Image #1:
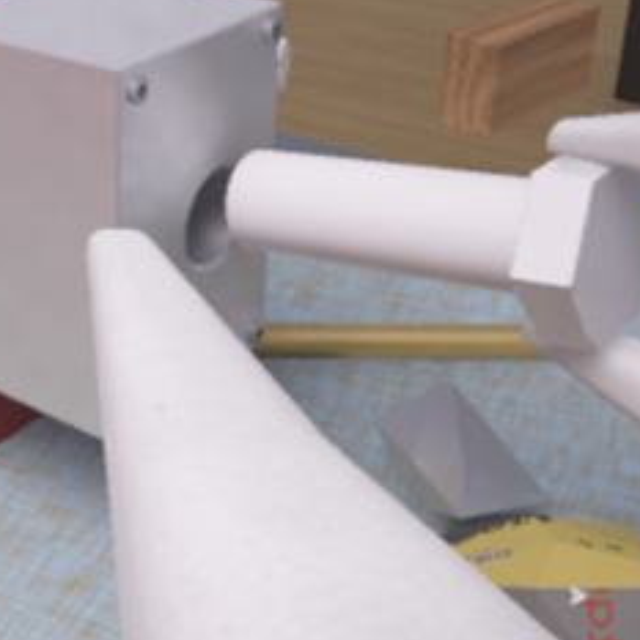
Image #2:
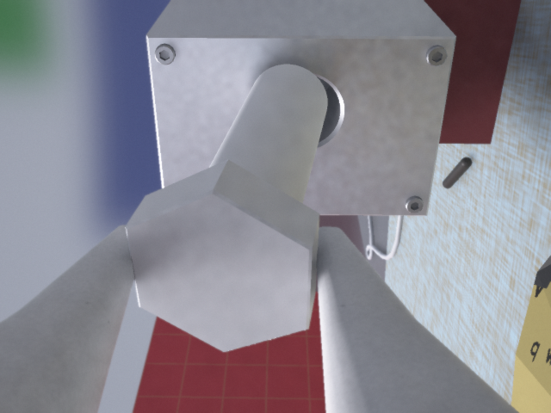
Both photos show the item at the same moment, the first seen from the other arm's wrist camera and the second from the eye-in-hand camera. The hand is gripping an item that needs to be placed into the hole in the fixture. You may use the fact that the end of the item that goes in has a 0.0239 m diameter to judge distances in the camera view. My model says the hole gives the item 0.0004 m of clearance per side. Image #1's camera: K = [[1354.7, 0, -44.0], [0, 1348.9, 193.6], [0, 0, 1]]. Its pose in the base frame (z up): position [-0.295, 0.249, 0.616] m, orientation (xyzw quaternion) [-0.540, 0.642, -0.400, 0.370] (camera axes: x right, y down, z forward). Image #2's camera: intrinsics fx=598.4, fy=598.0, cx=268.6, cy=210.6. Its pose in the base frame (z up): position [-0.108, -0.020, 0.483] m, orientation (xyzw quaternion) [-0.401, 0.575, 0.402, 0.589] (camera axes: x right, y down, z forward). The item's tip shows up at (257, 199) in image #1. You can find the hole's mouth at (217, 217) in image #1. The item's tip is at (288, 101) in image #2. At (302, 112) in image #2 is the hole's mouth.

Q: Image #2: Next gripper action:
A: Tilt the item's tail end 10 degrees right and 2 degrees to the near side, pivoting on its leading end. Shift the item 4.0 mm right and 6.7 mm to the far side. Then guide it straight in.
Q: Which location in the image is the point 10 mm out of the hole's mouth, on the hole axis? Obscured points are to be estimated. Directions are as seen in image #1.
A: (253, 228)
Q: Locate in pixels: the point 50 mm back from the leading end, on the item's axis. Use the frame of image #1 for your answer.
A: (451, 226)
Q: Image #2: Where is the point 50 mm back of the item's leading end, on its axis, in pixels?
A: (255, 186)
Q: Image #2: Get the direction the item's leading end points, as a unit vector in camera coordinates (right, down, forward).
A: [0.19, -0.56, 0.81]
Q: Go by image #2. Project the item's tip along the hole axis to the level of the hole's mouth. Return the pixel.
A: (288, 93)
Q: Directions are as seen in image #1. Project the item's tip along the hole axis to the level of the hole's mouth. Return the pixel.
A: (233, 192)
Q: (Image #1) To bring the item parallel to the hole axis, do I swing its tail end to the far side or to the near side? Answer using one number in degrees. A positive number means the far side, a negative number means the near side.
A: 7
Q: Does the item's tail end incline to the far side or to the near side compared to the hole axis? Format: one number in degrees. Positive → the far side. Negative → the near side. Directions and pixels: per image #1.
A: -7
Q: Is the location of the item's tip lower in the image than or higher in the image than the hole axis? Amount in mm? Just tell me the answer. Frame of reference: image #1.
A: Higher, 7.0 mm
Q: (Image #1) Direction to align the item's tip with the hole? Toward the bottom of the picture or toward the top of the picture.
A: Down
